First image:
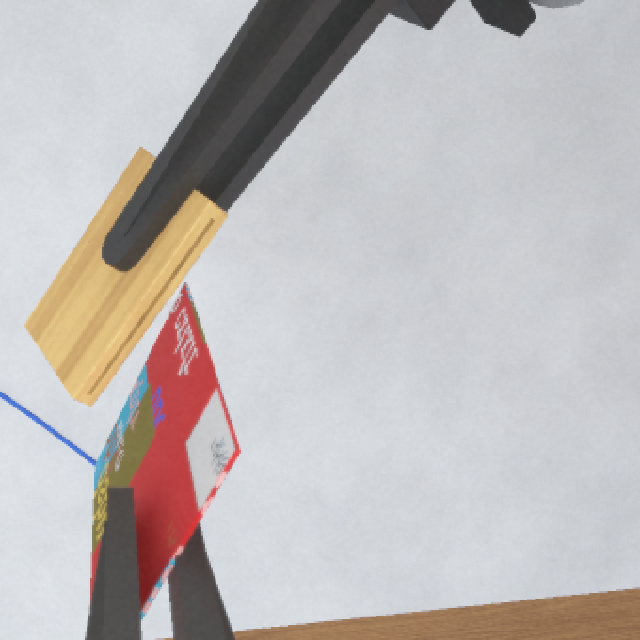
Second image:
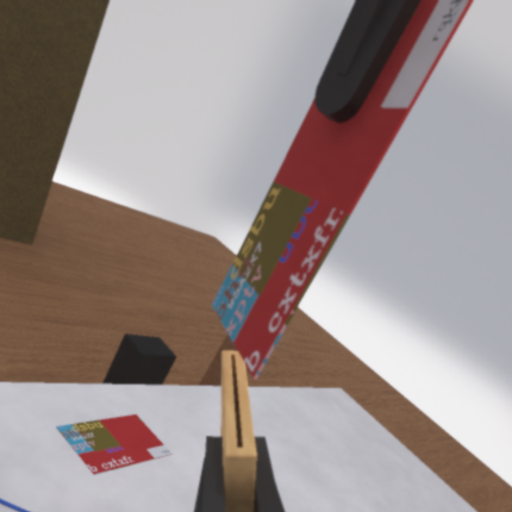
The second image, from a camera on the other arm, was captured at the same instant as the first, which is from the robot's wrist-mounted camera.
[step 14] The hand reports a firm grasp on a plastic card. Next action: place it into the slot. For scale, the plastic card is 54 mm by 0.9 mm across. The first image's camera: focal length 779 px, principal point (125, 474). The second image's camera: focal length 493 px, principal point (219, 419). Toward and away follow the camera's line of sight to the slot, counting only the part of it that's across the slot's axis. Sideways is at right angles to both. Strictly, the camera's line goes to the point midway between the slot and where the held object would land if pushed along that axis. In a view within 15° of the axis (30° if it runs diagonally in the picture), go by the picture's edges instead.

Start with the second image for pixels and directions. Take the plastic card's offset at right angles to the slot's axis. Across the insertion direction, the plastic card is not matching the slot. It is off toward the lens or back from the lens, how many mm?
Back from the lens, 13.9 mm.

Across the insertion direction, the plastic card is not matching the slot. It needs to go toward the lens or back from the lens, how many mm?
Toward the lens, 13.9 mm.

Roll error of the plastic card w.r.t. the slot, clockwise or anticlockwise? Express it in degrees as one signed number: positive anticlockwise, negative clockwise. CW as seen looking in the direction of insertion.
12

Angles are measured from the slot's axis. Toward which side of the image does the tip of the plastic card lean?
Left

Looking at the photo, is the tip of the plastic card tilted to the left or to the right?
To the left.

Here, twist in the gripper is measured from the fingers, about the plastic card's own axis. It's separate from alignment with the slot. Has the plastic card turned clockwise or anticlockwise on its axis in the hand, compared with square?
clockwise

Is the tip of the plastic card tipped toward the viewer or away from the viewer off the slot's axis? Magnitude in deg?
5° toward
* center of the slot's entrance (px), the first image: (148, 311)
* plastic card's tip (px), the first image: (138, 379)
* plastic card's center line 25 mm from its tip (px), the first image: (142, 422)
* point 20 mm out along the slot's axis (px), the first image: (184, 351)
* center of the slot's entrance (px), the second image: (235, 392)
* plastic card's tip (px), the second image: (230, 337)
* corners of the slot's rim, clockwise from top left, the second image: (230, 355), (235, 355), (242, 445), (237, 445)
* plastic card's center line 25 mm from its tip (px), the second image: (272, 257)
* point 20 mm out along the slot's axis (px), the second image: (238, 324)
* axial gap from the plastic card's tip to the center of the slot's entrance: 11.1 mm
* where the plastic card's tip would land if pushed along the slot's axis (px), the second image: (229, 371)
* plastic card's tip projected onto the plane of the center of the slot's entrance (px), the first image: (120, 356)

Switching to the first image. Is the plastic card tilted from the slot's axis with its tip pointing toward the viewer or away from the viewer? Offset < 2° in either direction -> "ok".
away

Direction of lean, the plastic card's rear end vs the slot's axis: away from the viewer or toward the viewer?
toward
